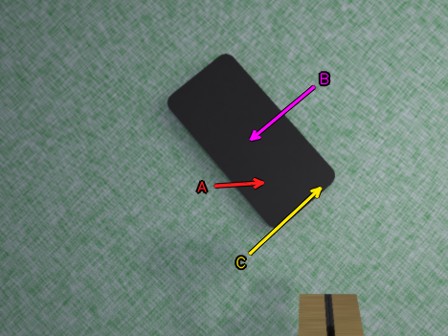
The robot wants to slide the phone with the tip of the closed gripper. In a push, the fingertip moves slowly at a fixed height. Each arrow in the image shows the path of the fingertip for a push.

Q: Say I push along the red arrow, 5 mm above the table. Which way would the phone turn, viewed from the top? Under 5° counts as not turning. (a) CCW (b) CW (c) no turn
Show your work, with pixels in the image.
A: The push goes from [215, 185] to [262, 182].
In the image, it goes mostly right.
The center of mass is at [251, 139].
The push's line passes below the center of mass.
Pushing right, below the center of mass, turns it counterclockwise.
Answer: a
